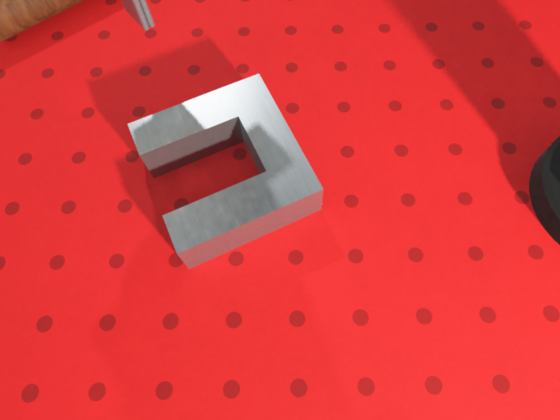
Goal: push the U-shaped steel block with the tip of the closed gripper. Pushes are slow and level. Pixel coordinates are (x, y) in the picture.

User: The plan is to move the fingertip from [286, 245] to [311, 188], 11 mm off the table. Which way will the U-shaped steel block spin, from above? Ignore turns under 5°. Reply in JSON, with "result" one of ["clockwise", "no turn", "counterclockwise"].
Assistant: {"result": "counterclockwise"}
